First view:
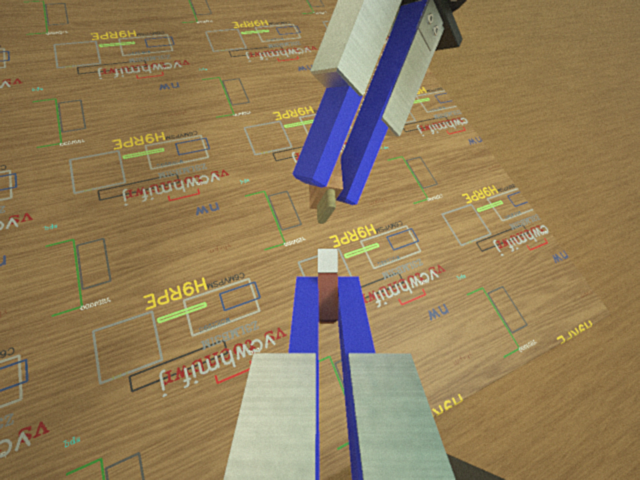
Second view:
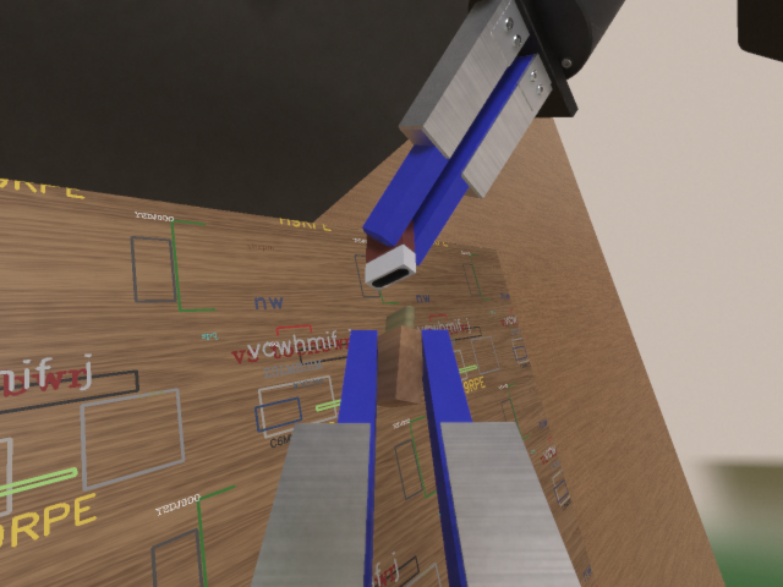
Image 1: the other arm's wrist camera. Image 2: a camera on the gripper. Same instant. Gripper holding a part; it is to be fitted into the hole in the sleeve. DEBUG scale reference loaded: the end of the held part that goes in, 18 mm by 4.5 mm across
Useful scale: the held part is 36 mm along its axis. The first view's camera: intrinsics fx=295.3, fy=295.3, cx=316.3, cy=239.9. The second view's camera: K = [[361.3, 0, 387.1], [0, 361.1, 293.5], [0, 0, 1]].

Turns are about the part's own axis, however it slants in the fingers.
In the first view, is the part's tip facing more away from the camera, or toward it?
Toward
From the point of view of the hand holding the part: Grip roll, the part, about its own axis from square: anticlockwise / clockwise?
Clockwise
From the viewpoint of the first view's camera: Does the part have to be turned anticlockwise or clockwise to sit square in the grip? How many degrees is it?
Clockwise, 30 degrees
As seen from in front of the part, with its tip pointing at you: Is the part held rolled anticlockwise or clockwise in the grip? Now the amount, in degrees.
Anticlockwise, 30 degrees
